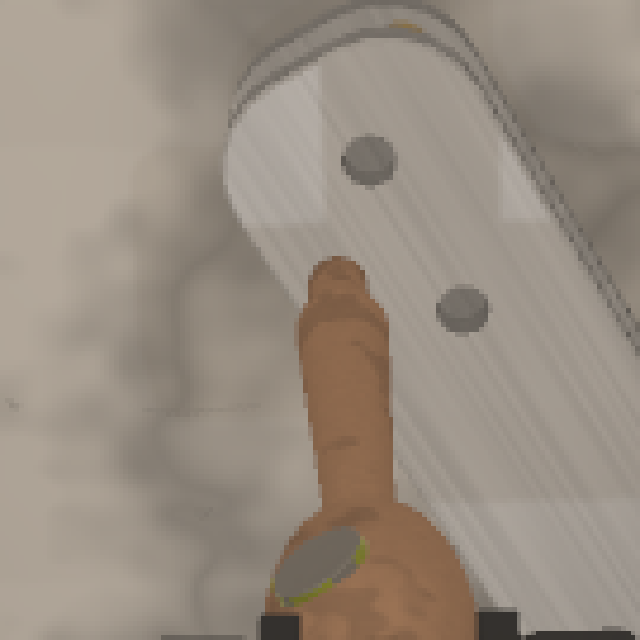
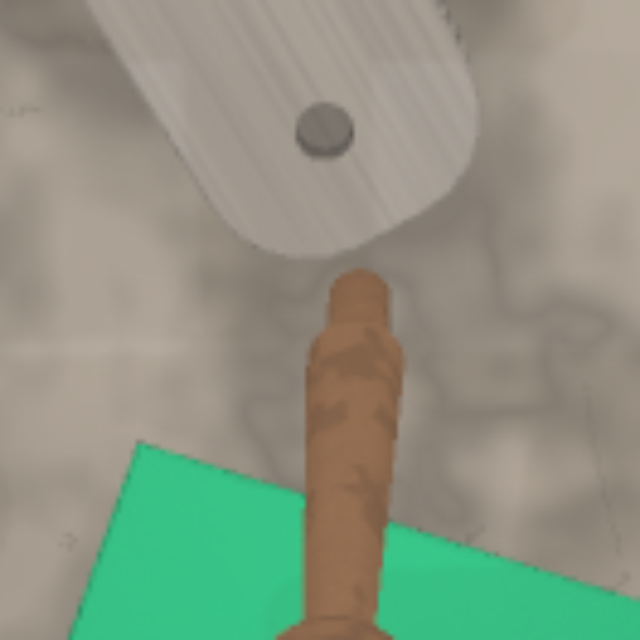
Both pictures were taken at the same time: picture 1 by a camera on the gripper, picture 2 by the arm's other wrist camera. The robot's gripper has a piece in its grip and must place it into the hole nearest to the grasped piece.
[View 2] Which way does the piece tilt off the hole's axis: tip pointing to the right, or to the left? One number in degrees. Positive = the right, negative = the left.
4

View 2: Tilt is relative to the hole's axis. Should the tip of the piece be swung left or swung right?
It should be swung left.

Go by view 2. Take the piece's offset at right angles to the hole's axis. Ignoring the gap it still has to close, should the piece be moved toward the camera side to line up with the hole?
Yes

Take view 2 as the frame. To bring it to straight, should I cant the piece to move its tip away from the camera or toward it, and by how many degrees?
Tip away from the camera, 6°

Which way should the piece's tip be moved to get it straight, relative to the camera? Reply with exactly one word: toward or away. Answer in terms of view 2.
away
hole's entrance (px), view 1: (369, 161)
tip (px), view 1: (337, 283)
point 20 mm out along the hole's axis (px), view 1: (367, 255)
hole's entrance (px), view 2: (324, 132)
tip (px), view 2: (360, 296)
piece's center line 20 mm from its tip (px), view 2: (350, 445)
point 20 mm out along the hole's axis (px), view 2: (327, 206)
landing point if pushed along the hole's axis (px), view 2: (349, 165)
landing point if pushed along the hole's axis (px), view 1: (345, 131)

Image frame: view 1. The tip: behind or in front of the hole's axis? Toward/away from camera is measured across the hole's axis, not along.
in front
